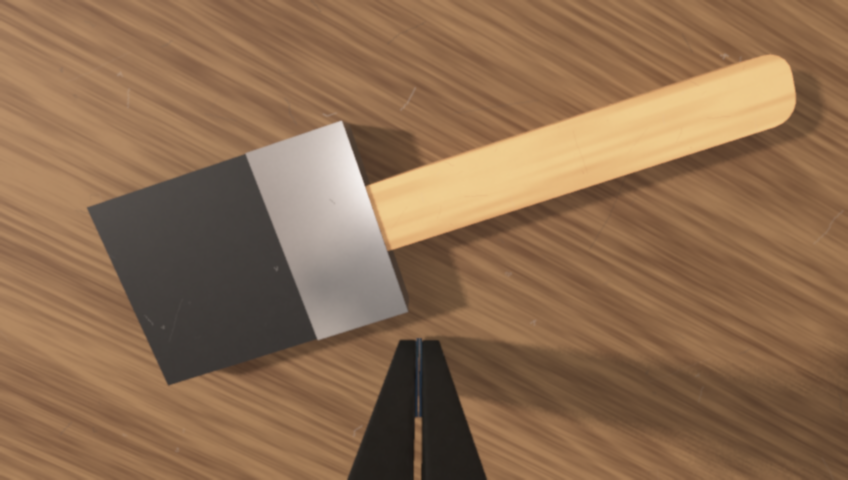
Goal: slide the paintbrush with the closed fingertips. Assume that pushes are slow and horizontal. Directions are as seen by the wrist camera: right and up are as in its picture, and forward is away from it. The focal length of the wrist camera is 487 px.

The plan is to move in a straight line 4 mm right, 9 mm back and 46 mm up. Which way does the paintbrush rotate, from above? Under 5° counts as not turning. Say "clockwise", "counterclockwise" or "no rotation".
counterclockwise

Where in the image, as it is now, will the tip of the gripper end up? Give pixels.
(431, 207)

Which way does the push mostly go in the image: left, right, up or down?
up

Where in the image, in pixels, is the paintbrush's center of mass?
(374, 217)
